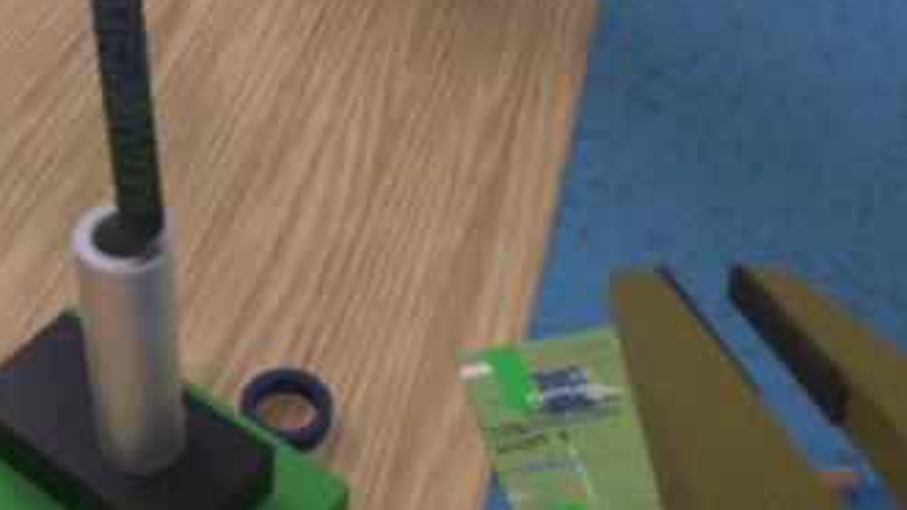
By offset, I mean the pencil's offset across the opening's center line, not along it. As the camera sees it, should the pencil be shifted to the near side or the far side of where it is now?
the far side
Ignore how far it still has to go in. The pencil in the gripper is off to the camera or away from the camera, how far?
To the camera, 1.7 mm.
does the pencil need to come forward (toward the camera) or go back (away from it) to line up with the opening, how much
back, 1.7 mm
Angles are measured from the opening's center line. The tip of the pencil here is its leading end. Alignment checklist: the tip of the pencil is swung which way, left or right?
right
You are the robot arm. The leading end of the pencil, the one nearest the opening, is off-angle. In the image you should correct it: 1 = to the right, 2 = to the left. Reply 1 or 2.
2
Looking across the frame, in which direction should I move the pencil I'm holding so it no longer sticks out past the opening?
To the left.
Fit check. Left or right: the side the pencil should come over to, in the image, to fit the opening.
Left
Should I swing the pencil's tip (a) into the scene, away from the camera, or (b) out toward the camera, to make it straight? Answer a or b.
a
